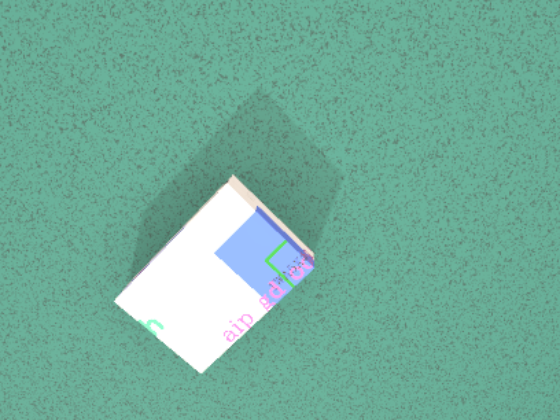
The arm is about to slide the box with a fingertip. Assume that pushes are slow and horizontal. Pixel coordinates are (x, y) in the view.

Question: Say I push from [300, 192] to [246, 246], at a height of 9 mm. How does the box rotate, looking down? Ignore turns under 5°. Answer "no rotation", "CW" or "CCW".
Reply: no rotation
